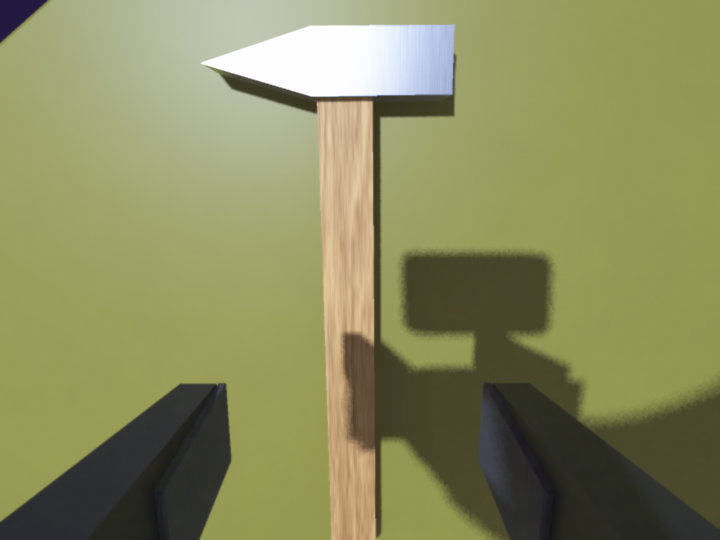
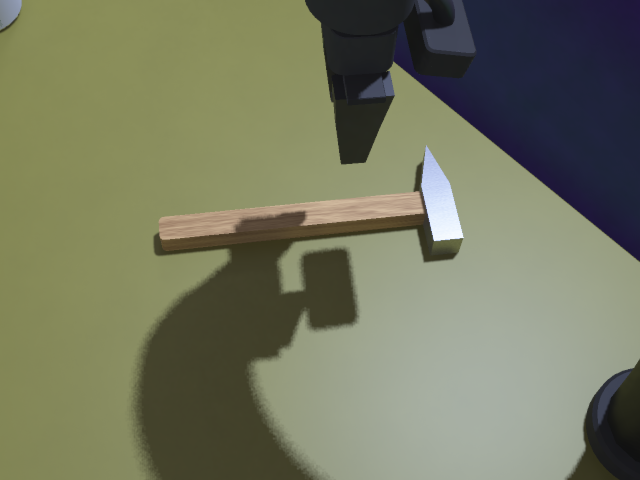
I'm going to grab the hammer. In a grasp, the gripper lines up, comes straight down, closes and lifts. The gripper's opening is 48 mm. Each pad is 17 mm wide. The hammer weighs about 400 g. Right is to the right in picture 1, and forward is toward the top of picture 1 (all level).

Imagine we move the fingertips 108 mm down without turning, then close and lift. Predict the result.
The fingers miss it, and close on air.

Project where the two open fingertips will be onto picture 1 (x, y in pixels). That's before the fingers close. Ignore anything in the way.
[297, 277] and [413, 277]
